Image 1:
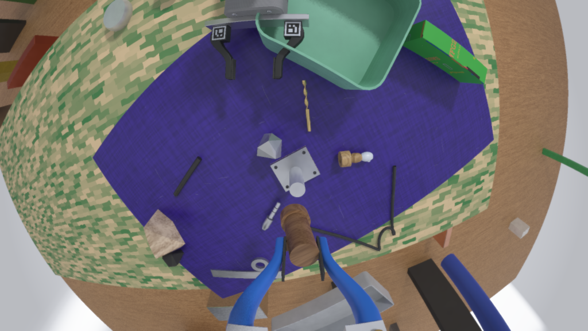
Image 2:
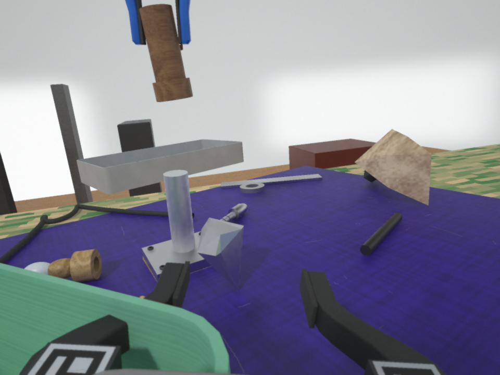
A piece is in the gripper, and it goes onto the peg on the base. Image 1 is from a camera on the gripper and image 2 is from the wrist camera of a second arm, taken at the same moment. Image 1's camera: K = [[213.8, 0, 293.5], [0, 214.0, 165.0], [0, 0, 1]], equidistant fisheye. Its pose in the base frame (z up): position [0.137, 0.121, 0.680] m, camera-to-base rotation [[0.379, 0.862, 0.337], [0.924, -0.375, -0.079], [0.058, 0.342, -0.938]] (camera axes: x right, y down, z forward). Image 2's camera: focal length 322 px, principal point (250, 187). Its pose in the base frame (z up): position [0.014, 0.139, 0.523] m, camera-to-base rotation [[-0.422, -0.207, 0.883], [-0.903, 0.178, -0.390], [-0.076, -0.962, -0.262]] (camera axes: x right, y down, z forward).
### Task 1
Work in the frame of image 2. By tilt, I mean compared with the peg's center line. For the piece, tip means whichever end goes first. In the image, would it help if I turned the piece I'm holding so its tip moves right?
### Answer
No

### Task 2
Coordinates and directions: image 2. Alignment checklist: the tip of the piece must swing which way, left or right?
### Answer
left

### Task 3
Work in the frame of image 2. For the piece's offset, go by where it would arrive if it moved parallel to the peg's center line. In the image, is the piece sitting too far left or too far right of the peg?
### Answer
Right

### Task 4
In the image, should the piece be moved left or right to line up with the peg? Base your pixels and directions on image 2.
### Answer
Left

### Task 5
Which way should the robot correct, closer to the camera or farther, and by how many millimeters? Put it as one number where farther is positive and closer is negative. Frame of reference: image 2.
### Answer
-2.6 mm

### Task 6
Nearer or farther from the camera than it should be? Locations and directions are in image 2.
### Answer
farther
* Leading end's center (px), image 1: (294, 216)
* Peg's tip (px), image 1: (297, 189)
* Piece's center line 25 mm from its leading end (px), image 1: (298, 231)
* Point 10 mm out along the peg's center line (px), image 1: (297, 193)
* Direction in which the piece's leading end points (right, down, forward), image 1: [-0.13, -0.27, 0.96]
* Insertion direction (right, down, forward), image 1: [-0.02, -0.28, 0.96]
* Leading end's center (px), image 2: (175, 99)
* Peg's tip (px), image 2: (175, 173)
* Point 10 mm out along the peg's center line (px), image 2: (173, 159)
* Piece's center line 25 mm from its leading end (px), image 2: (166, 58)
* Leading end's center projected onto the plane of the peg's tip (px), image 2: (182, 171)
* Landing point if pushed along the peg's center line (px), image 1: (293, 192)
